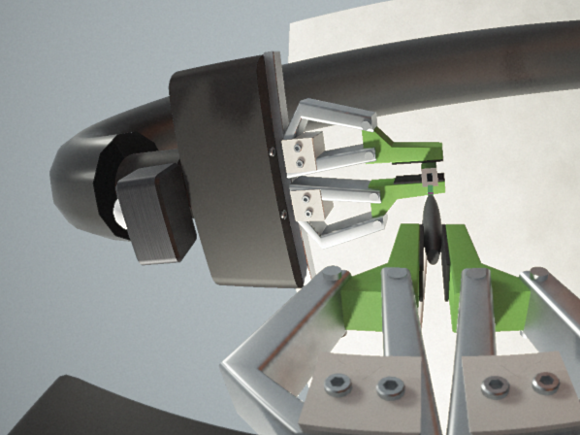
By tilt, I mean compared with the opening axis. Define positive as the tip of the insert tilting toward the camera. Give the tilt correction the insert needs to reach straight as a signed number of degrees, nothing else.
-4
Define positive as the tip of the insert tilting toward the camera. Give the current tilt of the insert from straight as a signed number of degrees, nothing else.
4
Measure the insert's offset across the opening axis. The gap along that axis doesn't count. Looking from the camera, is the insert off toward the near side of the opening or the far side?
Near side
